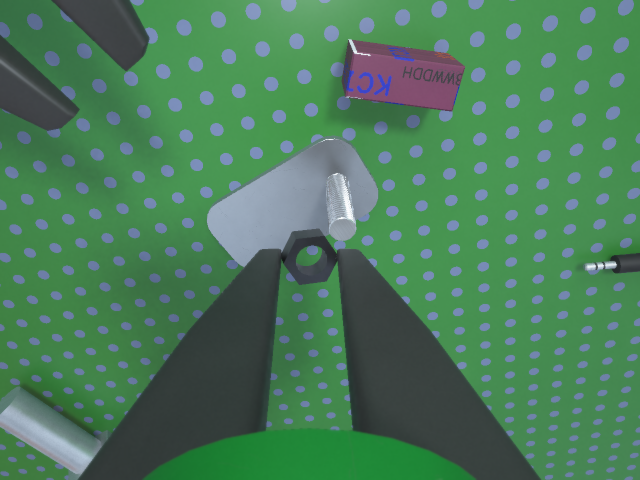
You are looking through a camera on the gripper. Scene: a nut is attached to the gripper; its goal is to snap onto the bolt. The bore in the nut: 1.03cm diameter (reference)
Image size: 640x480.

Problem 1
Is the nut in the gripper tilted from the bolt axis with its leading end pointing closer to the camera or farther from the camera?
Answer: Farther
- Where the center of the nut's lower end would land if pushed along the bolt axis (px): (307,238)
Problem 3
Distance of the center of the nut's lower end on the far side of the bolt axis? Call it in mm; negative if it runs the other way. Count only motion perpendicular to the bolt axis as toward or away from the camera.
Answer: +3
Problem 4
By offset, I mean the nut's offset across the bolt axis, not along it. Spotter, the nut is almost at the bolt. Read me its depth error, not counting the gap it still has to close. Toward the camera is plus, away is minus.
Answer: -3 mm
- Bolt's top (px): (342,229)
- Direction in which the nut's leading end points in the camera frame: [-0.18, -0.30, 0.94]
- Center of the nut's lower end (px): (307,251)
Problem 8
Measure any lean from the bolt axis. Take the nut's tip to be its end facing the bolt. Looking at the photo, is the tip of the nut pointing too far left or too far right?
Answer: It's pointing too far left.
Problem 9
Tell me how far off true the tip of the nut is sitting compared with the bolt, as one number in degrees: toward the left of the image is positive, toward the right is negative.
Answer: 11°
